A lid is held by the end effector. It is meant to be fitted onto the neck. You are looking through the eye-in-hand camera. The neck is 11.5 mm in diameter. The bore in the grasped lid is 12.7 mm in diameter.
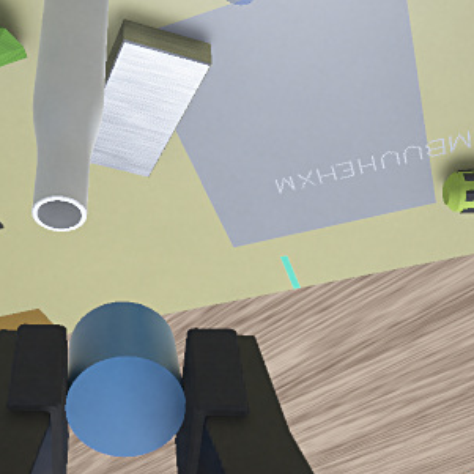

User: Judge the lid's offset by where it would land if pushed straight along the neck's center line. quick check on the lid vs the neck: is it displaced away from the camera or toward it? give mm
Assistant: toward the camera, 21.6 mm
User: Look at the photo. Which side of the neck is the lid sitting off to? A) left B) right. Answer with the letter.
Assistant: B
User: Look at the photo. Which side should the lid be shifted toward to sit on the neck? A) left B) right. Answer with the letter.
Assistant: A
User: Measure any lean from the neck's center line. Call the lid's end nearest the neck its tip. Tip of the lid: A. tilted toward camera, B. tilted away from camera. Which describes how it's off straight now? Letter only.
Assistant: B
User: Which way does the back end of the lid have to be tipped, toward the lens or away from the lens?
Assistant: Away from the lens
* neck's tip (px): (59, 214)
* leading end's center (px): (121, 347)
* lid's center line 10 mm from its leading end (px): (124, 382)
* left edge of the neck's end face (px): (31, 213)
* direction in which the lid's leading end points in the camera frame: [0.01, -0.44, 0.90]
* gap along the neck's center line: 43.2 mm
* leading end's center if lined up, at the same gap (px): (44, 403)
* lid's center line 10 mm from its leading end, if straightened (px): (120, 406)
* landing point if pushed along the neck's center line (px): (126, 145)
